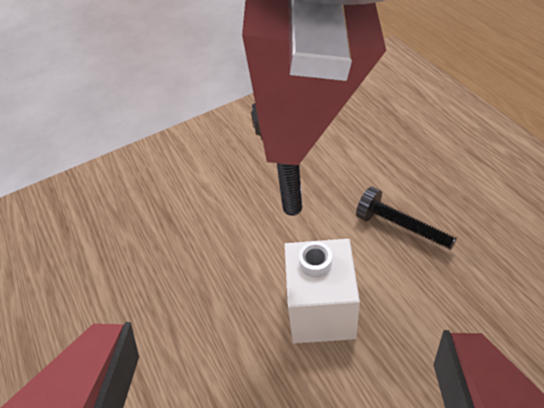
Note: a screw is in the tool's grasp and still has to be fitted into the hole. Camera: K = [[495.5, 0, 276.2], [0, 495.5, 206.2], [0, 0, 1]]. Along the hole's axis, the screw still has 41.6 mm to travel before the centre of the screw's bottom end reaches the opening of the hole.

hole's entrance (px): (315, 255)
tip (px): (292, 208)
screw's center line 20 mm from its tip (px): (289, 182)
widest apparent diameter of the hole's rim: 20 px
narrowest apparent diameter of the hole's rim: 17 px
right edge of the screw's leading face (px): (302, 207)
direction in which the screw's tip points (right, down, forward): [0.08, 0.57, 0.82]
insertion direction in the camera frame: [0.08, 0.63, 0.77]
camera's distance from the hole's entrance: 27.4 cm
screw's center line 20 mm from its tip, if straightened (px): (289, 180)
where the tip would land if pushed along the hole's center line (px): (296, 256)

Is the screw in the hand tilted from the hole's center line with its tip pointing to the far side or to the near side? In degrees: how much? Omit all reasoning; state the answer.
4° to the far side

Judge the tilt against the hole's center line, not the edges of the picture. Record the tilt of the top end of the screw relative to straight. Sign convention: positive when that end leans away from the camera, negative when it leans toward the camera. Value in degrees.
-4°

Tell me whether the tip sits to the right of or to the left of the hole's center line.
left

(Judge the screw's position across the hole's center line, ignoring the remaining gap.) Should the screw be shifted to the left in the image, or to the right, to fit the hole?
It should be shifted to the right.
